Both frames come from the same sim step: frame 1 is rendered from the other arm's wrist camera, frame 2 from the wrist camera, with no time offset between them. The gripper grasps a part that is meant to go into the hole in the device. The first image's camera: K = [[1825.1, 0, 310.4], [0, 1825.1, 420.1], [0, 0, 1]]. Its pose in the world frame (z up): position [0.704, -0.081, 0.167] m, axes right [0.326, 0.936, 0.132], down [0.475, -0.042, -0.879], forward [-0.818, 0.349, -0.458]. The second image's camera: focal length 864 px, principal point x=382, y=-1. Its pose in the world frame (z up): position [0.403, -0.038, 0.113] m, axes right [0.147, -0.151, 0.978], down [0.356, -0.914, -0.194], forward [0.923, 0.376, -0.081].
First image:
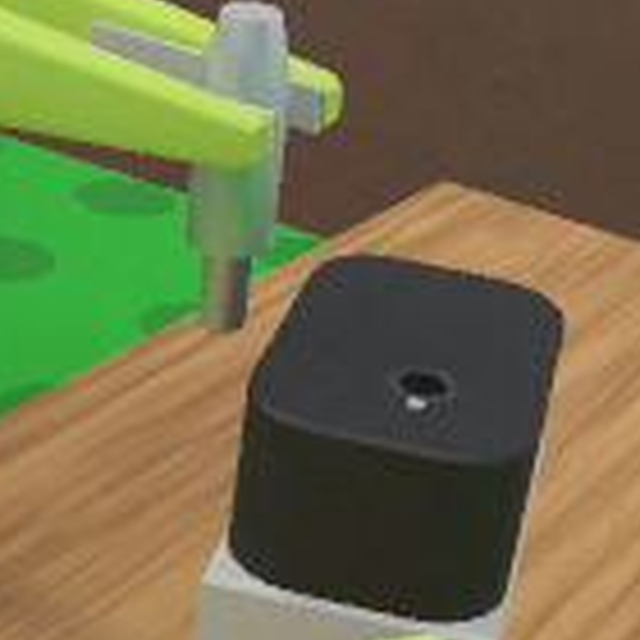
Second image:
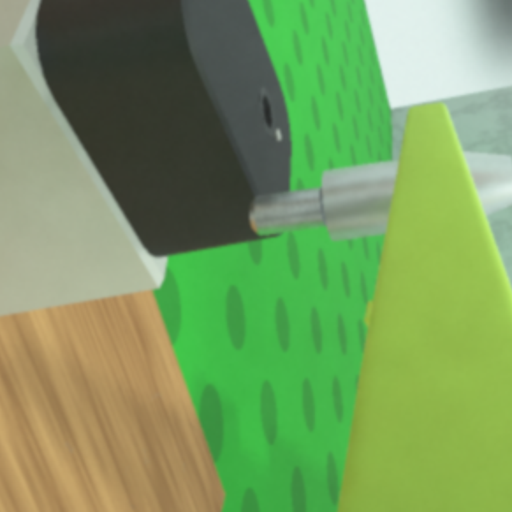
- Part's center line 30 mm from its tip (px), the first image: x=245, y=77
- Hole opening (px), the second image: x=267, y=111
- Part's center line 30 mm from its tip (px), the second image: x=462, y=186
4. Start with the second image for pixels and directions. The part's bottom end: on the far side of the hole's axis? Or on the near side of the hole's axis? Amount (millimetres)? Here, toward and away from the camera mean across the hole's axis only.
Near side, 19.2 mm
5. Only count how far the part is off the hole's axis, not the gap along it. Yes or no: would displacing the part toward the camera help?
No
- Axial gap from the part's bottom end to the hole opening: 0.2 mm
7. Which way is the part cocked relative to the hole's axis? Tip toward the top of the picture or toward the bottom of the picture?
Up
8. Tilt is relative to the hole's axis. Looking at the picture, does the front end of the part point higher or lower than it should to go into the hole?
higher
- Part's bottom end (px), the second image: x=253, y=216
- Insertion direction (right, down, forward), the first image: [-0.13, 0.88, 0.46]
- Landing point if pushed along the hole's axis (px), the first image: x=220, y=329
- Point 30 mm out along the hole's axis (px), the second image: x=444, y=78
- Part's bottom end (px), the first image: x=220, y=327
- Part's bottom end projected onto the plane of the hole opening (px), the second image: x=251, y=216
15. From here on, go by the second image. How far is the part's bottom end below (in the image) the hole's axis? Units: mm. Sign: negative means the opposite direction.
15.2
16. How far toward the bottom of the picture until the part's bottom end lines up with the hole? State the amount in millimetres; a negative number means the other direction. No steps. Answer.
-15.2
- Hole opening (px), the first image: x=423, y=384
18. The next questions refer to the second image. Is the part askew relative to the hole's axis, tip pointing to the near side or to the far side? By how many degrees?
Near side, 1 degree
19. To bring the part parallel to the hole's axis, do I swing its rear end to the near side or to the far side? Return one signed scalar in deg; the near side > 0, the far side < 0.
1
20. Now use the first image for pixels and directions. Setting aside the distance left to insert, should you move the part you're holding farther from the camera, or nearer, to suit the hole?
Nearer
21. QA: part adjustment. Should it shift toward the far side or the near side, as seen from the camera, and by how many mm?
Near side, 6.5 mm
